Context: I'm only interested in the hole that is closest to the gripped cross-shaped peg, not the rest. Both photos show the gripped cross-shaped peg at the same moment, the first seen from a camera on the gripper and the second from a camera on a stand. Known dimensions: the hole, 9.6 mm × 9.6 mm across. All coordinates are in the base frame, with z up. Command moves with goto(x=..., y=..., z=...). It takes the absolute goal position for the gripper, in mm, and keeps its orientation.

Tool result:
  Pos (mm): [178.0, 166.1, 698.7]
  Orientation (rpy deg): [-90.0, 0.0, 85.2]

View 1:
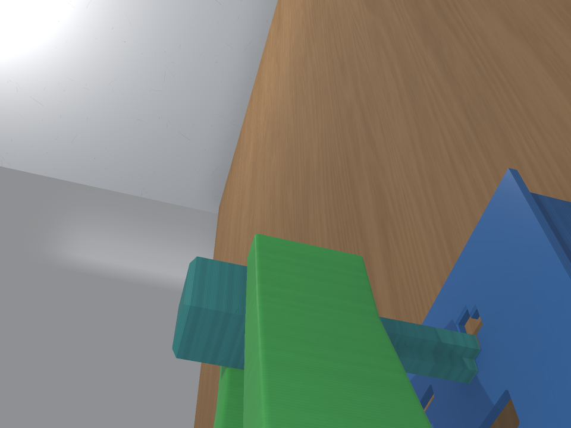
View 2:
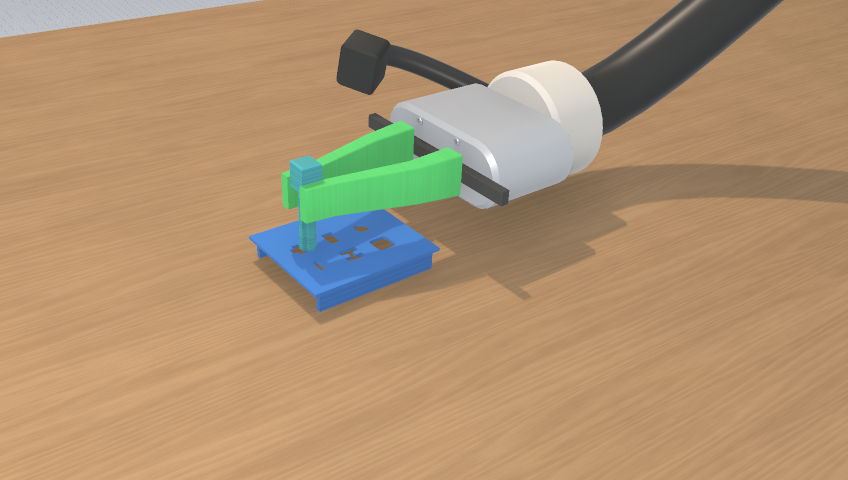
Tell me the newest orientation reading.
[-90.0, 0.0, 85.2]
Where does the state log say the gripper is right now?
[178.0, 166.1, 698.7]
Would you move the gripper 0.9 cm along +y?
goto(x=178.0, y=175.1, z=698.7)
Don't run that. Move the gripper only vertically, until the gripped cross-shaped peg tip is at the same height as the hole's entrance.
goto(x=178.0, y=166.1, z=698.5)
